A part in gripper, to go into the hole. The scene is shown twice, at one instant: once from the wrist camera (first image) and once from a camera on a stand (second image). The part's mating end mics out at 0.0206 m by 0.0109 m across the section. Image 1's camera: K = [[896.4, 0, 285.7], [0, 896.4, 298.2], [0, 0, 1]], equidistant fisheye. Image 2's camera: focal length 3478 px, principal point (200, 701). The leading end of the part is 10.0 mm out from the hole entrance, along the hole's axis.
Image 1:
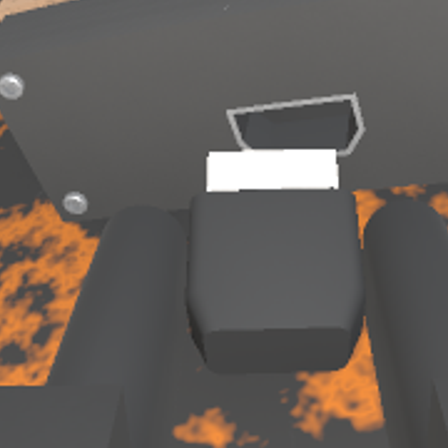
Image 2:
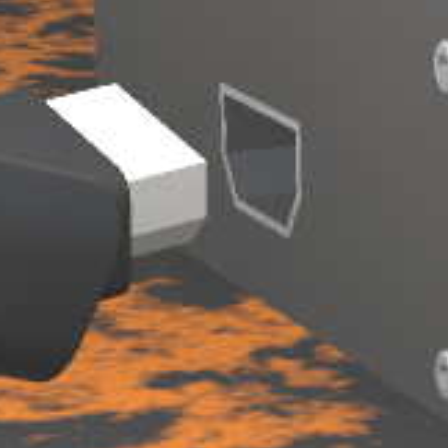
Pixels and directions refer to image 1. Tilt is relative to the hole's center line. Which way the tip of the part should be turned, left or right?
It should be turned to the right.

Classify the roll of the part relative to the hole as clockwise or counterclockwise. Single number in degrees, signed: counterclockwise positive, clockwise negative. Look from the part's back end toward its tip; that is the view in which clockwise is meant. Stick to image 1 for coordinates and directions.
-13.8

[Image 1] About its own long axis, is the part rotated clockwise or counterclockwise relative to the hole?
clockwise

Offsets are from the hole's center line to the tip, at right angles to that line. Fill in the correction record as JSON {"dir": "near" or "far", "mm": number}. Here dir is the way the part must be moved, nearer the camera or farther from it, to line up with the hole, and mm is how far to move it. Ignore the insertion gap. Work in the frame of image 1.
{"dir": "near", "mm": 1}

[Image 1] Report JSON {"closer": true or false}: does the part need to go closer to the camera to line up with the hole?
{"closer": true}

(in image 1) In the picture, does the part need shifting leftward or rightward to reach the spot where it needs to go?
It needs shifting rightward.

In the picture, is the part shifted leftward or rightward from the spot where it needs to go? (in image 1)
It's shifted leftward.

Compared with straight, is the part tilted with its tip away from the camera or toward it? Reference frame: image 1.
It's tilted with its tip toward the camera.

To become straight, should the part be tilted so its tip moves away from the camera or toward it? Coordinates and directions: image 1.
It should be tilted so its tip moves away from the camera.

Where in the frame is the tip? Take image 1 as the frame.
(272, 172)

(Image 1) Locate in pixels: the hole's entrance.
(298, 131)

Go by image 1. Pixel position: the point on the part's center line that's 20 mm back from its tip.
(274, 266)

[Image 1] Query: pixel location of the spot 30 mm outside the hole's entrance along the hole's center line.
(278, 258)

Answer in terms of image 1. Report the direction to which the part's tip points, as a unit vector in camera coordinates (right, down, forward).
[-0.03, -0.81, 0.58]

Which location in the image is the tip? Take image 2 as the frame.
(162, 167)

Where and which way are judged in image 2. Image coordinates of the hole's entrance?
(260, 162)

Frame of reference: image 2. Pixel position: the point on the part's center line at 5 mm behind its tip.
(121, 177)

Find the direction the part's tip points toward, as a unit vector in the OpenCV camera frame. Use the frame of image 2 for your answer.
[0.88, -0.29, 0.39]

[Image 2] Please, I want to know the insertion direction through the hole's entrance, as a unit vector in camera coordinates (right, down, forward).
[0.93, -0.16, 0.32]

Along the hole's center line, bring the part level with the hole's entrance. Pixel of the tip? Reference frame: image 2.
(248, 156)

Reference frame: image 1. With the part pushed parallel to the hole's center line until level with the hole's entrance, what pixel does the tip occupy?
(279, 133)
